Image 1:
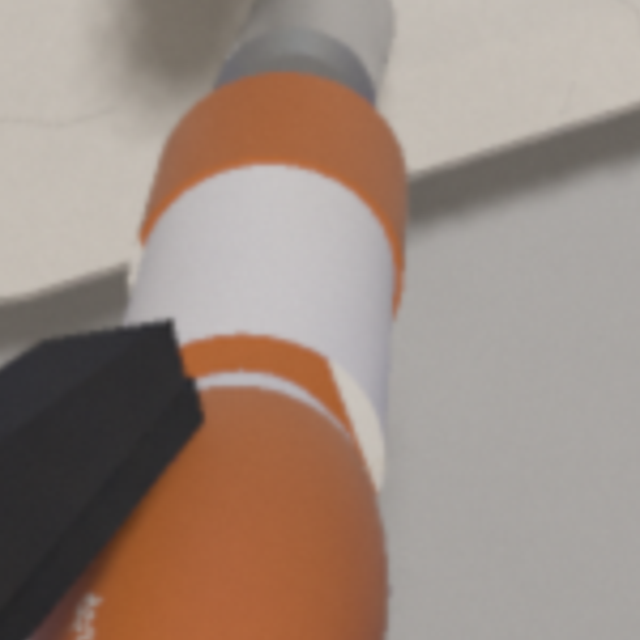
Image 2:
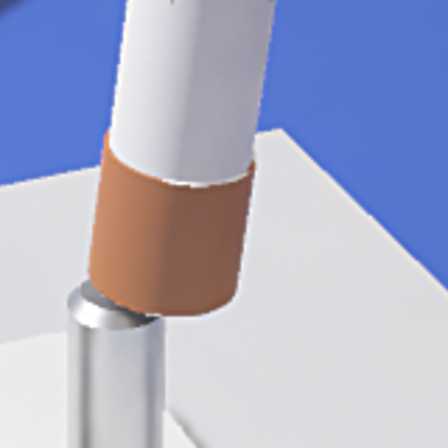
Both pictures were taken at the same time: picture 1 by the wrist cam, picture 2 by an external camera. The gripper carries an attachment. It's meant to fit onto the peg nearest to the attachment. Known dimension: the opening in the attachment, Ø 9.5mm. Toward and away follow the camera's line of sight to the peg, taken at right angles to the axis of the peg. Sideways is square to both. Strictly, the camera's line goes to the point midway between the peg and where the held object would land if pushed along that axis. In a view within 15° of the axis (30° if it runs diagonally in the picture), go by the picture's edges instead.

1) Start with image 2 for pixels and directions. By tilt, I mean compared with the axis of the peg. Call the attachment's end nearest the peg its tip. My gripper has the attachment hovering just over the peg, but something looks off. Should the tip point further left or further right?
Further right.
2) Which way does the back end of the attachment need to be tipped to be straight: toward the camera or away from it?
The back end needs to be tipped toward the camera.
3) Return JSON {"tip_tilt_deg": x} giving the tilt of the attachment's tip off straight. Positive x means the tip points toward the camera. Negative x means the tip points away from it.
{"tip_tilt_deg": 2}
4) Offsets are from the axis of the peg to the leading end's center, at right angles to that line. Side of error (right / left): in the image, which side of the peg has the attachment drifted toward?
Right
